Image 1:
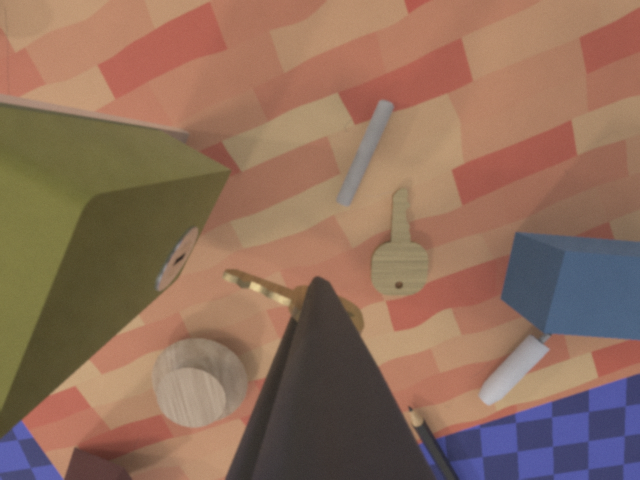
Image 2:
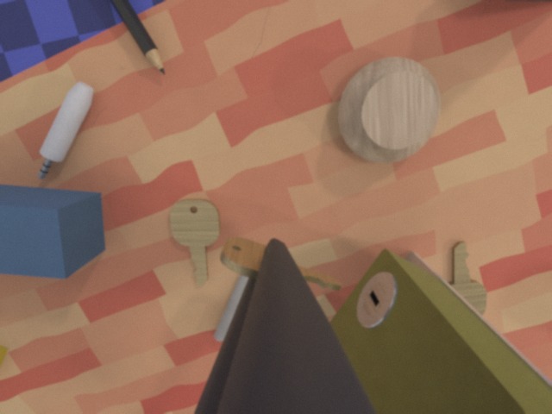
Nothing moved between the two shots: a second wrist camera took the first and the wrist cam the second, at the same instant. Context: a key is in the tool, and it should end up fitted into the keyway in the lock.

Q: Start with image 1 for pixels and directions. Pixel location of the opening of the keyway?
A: (179, 259)

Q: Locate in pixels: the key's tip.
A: (224, 273)

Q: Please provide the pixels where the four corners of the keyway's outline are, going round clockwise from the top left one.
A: (175, 259), (186, 251), (182, 258), (172, 266)

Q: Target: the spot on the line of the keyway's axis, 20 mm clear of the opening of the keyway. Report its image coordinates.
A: (231, 286)

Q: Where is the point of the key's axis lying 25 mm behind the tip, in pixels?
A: (291, 298)

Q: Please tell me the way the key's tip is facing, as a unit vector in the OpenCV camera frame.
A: [-0.94, -0.35, -0.05]

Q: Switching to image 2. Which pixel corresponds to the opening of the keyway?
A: (374, 298)

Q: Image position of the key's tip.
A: (339, 286)

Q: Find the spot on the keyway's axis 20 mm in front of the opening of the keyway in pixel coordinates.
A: (334, 276)

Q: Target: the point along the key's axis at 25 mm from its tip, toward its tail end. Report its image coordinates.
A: (283, 268)

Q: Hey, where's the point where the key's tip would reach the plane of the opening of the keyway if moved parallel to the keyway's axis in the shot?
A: (370, 303)

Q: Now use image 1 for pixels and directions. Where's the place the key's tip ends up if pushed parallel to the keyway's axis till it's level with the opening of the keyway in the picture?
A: (182, 252)

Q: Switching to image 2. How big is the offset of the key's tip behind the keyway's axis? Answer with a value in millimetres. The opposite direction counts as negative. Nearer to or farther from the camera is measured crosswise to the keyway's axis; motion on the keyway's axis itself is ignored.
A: 1.0

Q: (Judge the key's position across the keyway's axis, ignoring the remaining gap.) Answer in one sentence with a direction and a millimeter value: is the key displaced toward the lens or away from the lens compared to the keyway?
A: It is displaced 1.0 mm away from the lens.

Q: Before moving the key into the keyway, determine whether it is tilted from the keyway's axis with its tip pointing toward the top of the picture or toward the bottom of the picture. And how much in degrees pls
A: 9° up

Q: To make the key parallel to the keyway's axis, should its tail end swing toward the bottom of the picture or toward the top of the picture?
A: Up

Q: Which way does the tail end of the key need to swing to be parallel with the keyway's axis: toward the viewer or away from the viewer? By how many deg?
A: 1° toward

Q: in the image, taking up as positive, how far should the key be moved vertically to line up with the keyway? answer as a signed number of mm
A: +2.6 mm

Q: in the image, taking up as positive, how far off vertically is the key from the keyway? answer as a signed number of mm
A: -2.6 mm

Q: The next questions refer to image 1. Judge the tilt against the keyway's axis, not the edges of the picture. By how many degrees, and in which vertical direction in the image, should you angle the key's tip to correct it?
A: 7° up

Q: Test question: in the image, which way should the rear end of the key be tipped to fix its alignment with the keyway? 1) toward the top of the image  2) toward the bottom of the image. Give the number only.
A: 2

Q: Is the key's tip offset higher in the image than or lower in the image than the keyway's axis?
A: Higher

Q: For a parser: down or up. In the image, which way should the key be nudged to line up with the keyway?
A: down
